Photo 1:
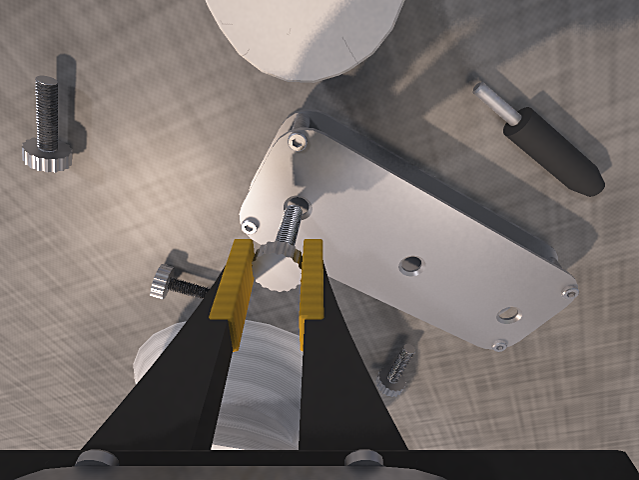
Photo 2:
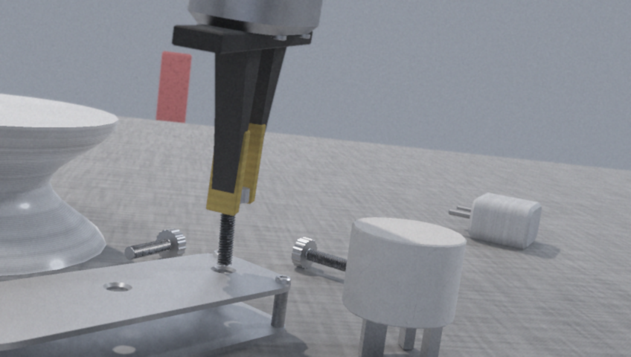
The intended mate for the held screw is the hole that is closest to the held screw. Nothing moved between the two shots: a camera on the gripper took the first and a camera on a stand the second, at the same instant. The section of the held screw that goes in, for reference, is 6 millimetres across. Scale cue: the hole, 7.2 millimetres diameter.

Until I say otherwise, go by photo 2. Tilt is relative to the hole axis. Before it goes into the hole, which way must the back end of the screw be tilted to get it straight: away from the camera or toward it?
The back end must be tilted 4° toward the camera.
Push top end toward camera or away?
toward
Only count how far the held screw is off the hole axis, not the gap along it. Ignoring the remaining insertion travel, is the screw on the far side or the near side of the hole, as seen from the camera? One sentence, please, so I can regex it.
It is on the far side.
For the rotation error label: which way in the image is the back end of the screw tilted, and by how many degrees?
Left, 2°
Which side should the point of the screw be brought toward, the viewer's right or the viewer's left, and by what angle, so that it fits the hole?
The viewer's left, 2°
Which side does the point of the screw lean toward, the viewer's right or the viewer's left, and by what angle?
The viewer's right, 2°
